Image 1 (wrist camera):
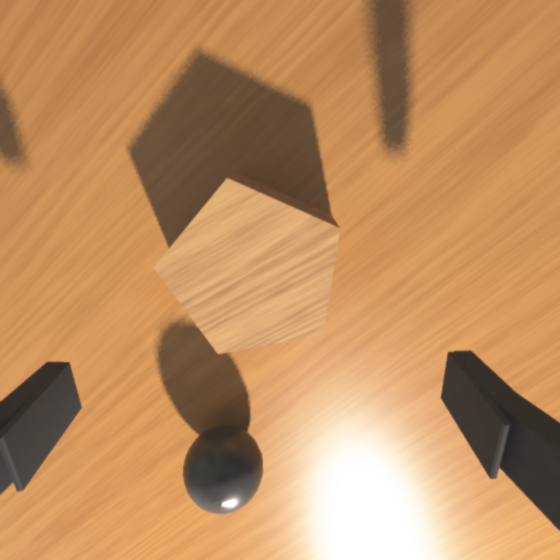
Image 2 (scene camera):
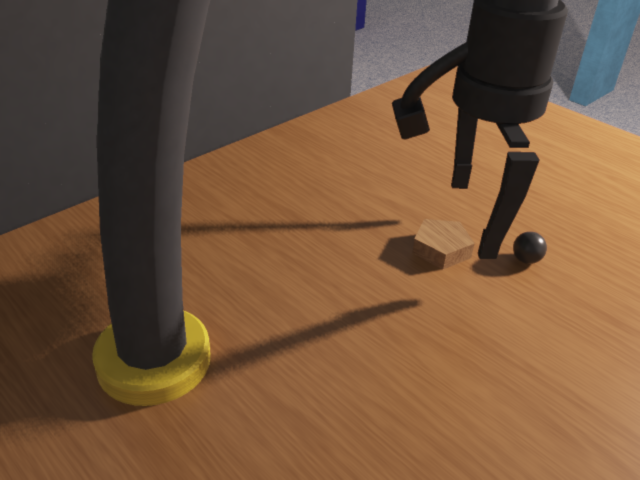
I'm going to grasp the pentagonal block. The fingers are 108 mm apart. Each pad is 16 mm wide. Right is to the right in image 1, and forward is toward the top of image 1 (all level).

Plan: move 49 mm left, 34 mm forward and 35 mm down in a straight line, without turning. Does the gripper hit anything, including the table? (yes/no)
yes
